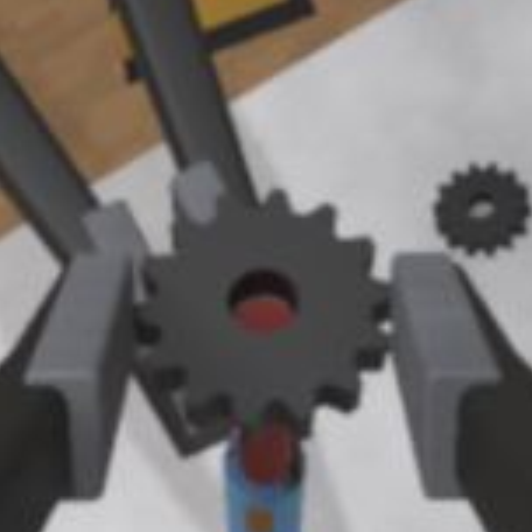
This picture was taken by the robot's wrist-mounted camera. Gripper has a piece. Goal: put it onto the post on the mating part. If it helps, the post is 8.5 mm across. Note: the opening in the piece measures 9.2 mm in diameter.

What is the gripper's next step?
It's lined up and straight, so slide it straight on.
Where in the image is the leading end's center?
(263, 326)
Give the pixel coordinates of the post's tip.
(263, 327)
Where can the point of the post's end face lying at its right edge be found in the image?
(295, 327)
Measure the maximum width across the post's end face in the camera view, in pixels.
64 px
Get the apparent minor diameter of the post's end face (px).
57 px
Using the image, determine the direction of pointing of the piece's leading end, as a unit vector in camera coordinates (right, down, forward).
[0.01, 0.48, 0.88]
